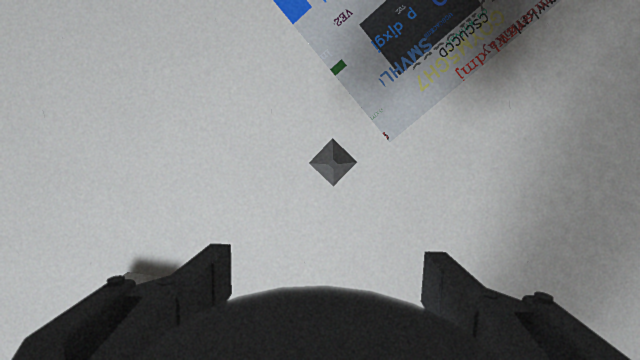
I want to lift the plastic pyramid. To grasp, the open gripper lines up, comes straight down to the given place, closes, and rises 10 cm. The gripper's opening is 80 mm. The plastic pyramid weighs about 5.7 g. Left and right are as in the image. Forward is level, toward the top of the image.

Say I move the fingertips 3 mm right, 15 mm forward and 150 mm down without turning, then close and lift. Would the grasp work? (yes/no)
no

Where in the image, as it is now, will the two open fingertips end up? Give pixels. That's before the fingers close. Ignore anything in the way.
(286, 181) and (377, 184)

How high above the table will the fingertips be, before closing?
9 mm

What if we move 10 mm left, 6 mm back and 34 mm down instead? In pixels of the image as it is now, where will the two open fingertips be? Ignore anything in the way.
(233, 252) and (384, 258)
